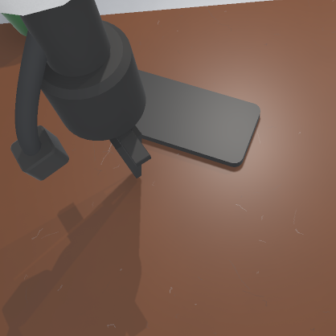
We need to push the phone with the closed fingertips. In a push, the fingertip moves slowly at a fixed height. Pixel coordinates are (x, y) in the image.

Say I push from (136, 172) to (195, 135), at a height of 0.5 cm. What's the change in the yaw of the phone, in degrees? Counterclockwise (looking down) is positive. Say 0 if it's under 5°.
19
